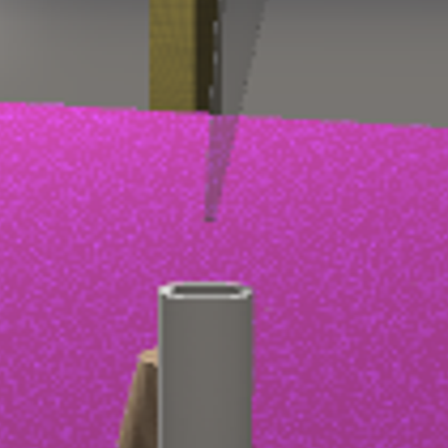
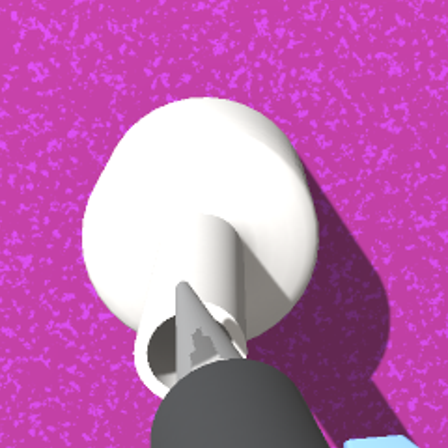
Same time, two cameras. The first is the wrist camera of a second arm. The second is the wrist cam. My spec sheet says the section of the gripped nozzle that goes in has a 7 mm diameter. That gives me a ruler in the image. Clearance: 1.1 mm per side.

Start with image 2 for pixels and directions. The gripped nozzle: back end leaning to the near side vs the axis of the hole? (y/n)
yes
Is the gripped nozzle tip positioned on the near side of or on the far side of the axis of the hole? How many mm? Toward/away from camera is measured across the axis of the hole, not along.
10 mm to the near side
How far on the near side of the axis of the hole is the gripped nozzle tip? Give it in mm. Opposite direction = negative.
10
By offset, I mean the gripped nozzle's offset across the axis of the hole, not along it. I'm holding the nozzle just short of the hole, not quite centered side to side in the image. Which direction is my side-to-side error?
Leftward.
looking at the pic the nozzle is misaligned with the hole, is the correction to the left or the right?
to the right
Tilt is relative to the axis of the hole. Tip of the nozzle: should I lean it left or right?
Right.
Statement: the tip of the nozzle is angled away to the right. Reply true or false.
false
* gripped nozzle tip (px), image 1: (208, 221)
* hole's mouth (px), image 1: (206, 290)
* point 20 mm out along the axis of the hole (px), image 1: (207, 128)
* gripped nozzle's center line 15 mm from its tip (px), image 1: (226, 104)
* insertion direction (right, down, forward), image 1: [-0.01, 0.98, 0.21]
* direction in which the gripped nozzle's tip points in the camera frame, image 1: [-0.14, 0.97, 0.17]
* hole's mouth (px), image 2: (190, 353)
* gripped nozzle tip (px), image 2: (182, 287)
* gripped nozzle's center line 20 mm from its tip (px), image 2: (205, 357)
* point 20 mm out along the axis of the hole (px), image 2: (181, 442)
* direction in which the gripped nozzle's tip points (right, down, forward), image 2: [-0.26, -0.17, 0.95]
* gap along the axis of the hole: 7 mm
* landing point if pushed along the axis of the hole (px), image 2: (186, 265)
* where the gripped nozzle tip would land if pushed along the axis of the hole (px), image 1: (208, 276)
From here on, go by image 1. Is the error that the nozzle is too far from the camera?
Yes
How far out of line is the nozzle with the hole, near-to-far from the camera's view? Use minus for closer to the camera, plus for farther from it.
+10 mm
